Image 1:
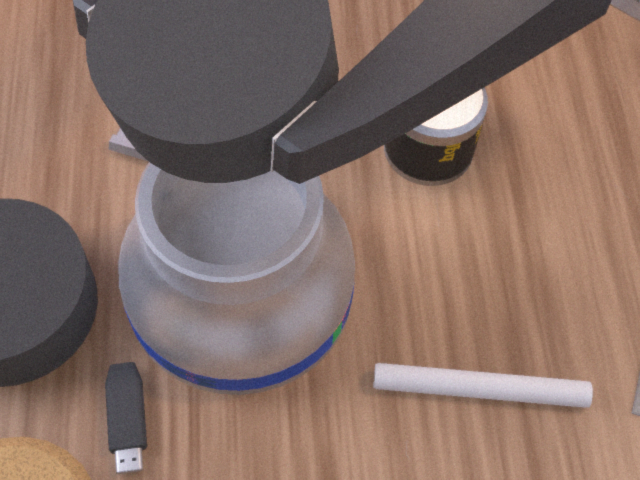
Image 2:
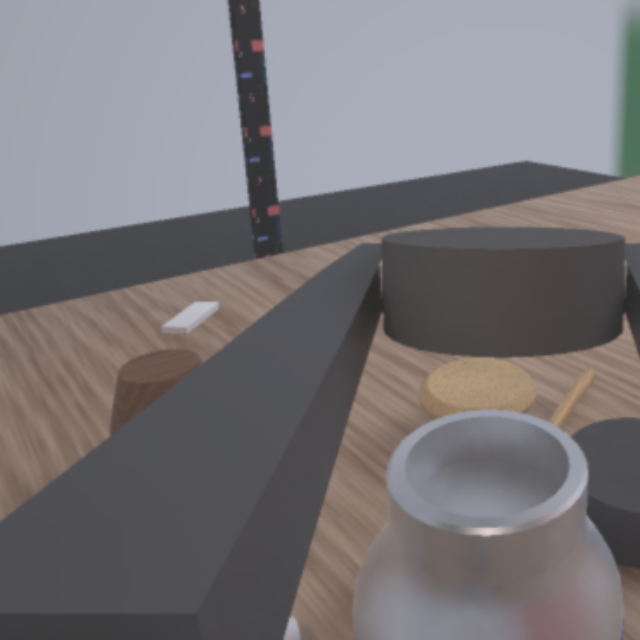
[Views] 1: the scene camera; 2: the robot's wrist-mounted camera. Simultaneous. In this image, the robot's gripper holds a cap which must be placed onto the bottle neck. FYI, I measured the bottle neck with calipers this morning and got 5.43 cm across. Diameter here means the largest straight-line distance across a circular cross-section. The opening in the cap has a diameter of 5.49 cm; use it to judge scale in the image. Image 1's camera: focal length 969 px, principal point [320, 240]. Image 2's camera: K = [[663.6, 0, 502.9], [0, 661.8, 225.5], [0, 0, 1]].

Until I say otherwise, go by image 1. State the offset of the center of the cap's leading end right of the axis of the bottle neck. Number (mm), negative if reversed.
2.4

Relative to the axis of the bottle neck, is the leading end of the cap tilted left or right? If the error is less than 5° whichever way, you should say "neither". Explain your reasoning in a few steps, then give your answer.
Leading end at [225, 78]
20 mm back along its center line: [209, 36]
If it were straight, that would be at [219, 25]
The difference has a component of 11.9 px left
At about 4.29 px/mm, that's 11.9 / 4.29 = 2.8 mm
Its rear end leans asin(2.8 / 20) = 8° that way, so its leading end points right
=> Right

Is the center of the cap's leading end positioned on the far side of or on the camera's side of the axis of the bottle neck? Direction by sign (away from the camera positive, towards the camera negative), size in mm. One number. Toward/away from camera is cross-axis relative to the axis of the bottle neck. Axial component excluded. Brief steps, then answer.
Image 1: leading end at [225, 78], bottle neck at [229, 196]
Image 2: leading end at [503, 325], bottle neck at [487, 460]
Let g be the gap along the axis, d the offset away from image 1's camera, and s the offset to the right in image 1
s ≈ 2.4 mm
In image 1 it looks 29.6 mm out along the axis: 0.53 g + 0.85 d - 0.01 s = 29.6
In image 2 it looks 31.0 mm out along the axis: 0.82 g - 0.4 d - 0.4 s = 31.0
Solving: g = 42.9 mm, d = 8.1 mm
=> 8.1

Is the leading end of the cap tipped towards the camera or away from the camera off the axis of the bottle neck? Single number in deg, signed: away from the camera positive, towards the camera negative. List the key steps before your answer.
If it were straight, the cap would be seen about 39° from end-on
It's seen about 32° from end-on
Its rear end leans 39 - 32 = 7° towards the camera, so its leading end points away from the camera
=> 7
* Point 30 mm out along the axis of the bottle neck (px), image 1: [222, 136]
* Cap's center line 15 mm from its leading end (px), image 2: [503, 264]
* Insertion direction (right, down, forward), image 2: [0.00, 0.96, 0.26]
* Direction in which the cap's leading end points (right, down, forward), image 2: [0.00, 1.00, 0.08]
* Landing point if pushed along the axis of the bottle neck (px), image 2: [503, 477]
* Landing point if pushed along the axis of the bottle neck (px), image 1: [234, 171]
